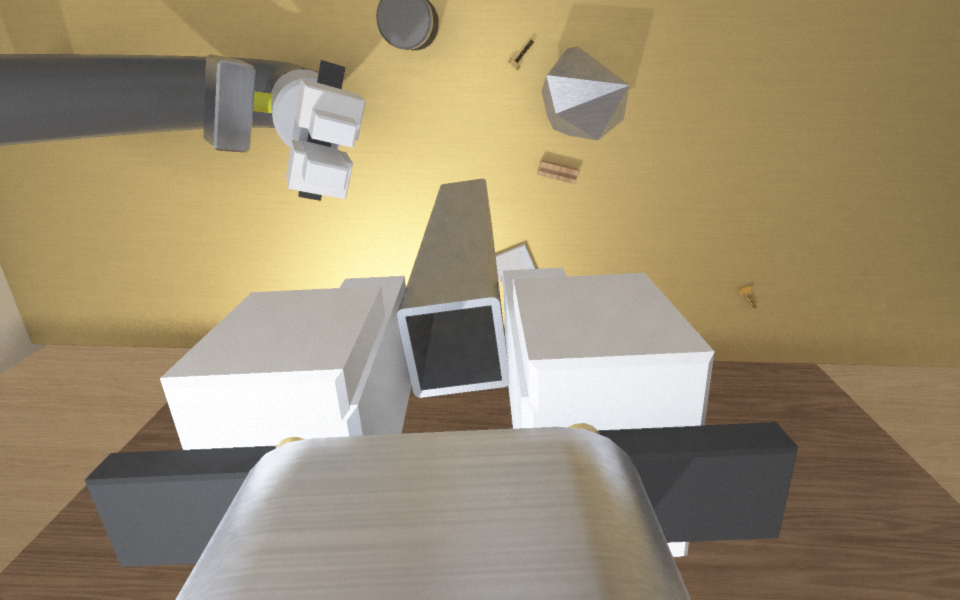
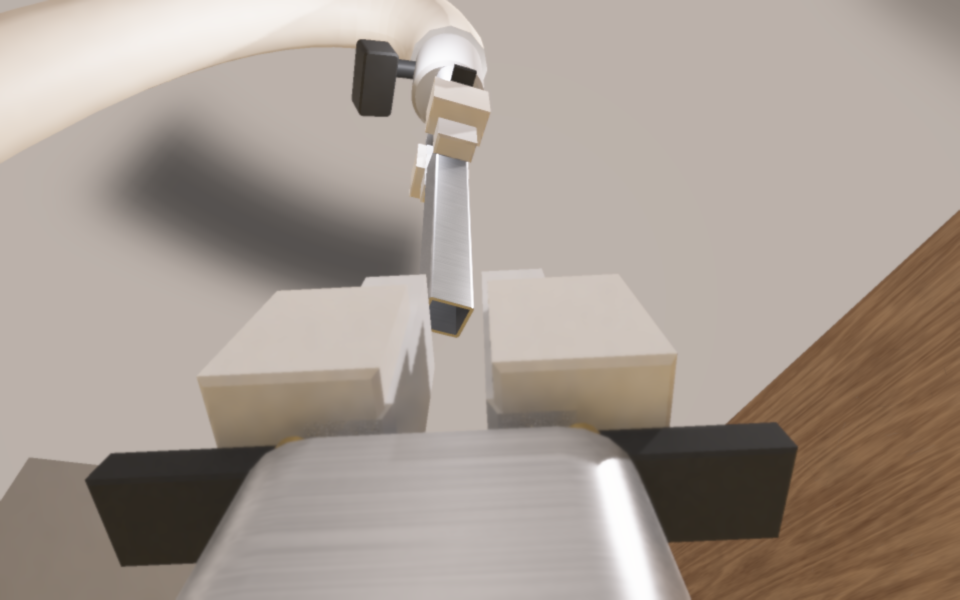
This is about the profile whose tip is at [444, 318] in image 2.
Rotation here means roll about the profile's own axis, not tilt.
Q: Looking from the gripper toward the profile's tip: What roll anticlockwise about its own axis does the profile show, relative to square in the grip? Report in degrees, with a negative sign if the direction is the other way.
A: 5
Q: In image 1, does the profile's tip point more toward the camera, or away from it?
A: Away
